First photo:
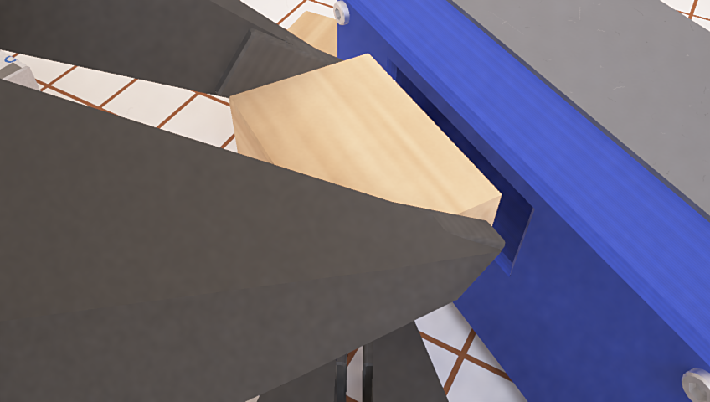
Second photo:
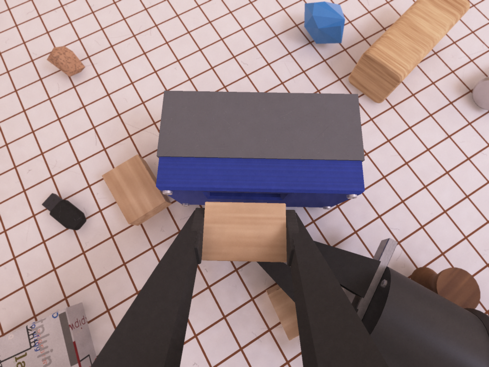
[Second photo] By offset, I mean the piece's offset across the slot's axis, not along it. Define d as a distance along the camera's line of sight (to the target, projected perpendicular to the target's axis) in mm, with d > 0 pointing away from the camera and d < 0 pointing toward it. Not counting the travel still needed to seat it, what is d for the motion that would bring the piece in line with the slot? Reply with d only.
8
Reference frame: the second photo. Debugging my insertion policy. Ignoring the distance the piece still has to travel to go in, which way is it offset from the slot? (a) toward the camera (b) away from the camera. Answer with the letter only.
a
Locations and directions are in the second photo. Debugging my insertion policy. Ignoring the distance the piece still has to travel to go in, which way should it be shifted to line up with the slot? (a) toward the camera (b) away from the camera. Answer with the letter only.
b
